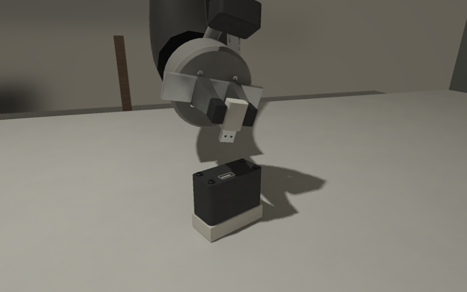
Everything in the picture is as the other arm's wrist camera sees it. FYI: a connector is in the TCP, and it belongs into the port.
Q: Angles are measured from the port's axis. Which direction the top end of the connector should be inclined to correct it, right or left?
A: It should be inclined to the left.

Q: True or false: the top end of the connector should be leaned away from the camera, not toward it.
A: True

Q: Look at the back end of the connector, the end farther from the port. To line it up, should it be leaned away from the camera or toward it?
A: Away

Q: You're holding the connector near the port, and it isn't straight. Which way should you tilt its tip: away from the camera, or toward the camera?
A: toward
